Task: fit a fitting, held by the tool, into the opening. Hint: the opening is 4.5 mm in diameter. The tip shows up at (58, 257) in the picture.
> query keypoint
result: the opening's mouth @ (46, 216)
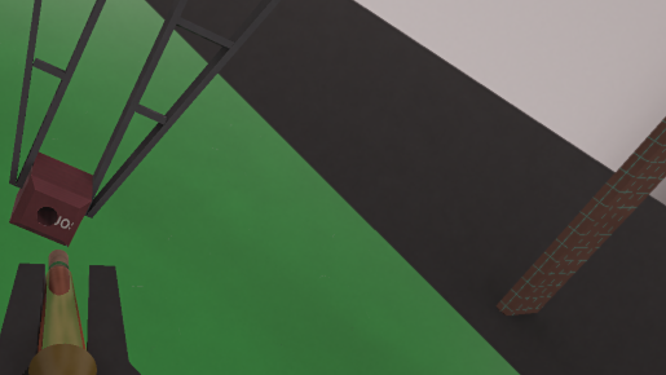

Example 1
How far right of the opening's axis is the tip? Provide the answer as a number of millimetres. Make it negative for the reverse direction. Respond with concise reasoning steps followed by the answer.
Tip at (58, 257), opening at (46, 216)
Gap along the axis ≈ 12.3 mm
Pushed straight in, it lands at (61, 228)
Its miss has a component of 16.3 px right
Scale that way ≈ 4.69 px/mm
Offset = 16.3 / 4.69 = 3.5 mm
Answer: +3.5
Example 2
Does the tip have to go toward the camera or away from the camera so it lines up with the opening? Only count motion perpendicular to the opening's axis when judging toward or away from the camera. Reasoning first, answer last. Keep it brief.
Tip at (58, 257), opening at (46, 216)
Gap along the axis ≈ 12.3 mm
Pushed straight in, it lands at (61, 228)
Its miss has a component of 10.0 px away from the camera
Scale that way ≈ 4.19 px/mm
Offset = 10.0 / 4.19 = 2.4 mm
Answer: toward
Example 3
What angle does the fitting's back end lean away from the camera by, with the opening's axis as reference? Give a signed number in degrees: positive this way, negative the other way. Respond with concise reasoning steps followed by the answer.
If it were straight, the fitting would be seen about 30° from end-on
It's seen about 31° from end-on
Its back end leans 31 - 30 = 1° away from the camera, so its tip points toward the camera
Answer: +1
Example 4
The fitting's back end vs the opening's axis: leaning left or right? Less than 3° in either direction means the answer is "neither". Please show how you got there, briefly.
Tip at (58, 257)
30 mm back along its center line: (62, 356)
If it were straight, that would be at (47, 353)
The difference has a component of 15.5 px right
At about 6.36 px/mm, that's 15.5 / 6.36 = 2.4 mm
Its back end leans asin(2.4 / 30) = 5° that way, so its tip points left
Answer: right
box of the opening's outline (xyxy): [36, 206, 57, 225]
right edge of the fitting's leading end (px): (68, 258)
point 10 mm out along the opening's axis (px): (43, 238)
